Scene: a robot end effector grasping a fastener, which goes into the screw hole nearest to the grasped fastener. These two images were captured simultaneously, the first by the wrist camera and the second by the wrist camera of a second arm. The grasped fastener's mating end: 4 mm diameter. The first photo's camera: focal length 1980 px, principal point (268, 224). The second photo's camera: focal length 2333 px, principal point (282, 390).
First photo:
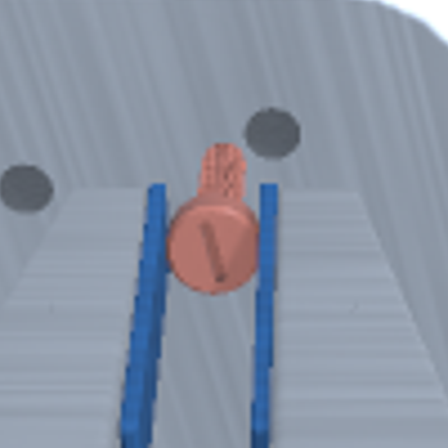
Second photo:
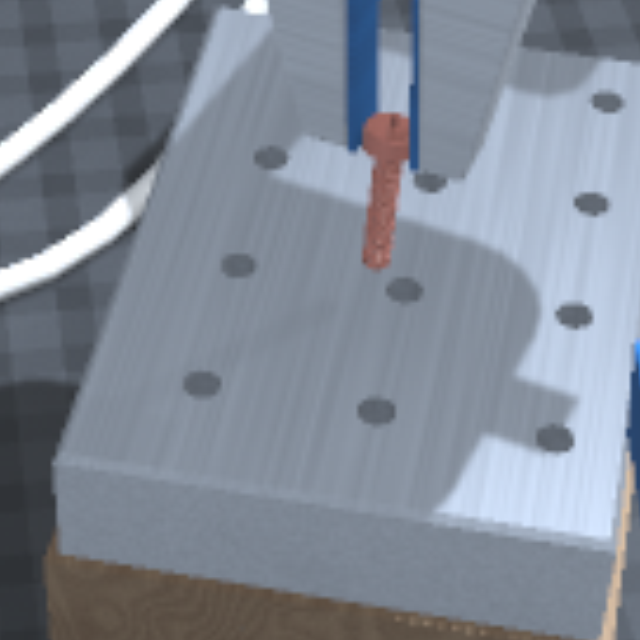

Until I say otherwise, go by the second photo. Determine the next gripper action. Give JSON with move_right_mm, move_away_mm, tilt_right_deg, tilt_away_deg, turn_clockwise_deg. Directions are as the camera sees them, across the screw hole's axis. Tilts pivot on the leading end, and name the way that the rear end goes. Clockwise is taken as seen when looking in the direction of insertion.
{"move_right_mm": 4.3, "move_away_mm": -0.7, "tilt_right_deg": -3, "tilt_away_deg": -7, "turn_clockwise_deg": 0}
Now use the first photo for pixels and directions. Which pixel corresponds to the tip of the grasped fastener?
(224, 162)
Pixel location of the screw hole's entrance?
(272, 134)
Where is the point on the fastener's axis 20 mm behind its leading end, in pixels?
(214, 242)
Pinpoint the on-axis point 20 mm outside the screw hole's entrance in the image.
(268, 238)
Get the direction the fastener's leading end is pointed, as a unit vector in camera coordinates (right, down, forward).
[0.02, -0.35, 0.94]
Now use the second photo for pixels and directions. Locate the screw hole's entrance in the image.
(404, 290)
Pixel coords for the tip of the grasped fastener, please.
(375, 262)
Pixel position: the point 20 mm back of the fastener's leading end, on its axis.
(390, 140)
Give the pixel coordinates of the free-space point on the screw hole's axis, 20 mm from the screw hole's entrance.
(413, 181)
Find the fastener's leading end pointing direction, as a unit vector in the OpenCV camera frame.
[-0.08, 0.77, 0.63]
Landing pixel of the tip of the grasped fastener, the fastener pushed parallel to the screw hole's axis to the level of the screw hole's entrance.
(374, 284)
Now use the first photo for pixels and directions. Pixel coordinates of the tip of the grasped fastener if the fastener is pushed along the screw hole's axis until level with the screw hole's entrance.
(225, 142)
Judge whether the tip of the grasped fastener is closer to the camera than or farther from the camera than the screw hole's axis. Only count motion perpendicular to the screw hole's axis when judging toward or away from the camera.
farther
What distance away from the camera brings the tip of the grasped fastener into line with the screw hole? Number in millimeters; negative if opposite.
-1.1
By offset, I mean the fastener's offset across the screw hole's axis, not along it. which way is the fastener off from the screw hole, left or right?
left
